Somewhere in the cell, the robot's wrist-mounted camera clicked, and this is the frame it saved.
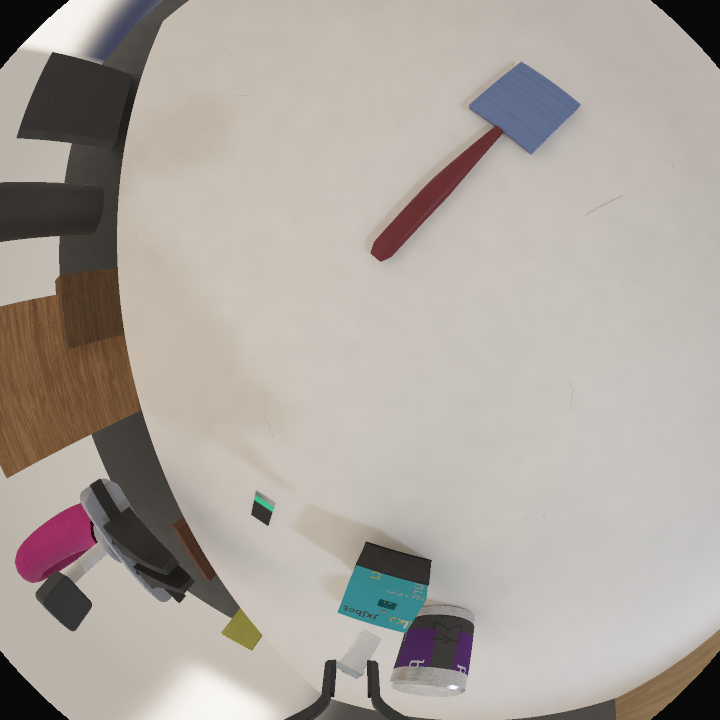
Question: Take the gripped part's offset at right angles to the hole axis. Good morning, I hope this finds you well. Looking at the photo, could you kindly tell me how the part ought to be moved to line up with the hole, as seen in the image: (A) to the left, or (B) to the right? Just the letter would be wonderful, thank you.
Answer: B
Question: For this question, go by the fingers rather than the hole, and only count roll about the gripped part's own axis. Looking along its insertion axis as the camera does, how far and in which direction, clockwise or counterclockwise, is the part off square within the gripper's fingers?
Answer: It's 27° clockwise off square in the fingers.
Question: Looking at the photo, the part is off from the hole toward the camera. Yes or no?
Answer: Yes
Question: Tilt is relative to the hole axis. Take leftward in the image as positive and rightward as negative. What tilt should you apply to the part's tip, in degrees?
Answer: 10°
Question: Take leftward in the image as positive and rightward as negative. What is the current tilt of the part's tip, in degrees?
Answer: -10°
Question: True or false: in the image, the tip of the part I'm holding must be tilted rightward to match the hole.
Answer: False
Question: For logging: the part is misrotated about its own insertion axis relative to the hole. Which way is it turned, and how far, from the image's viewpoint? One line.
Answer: clockwise 12 degrees
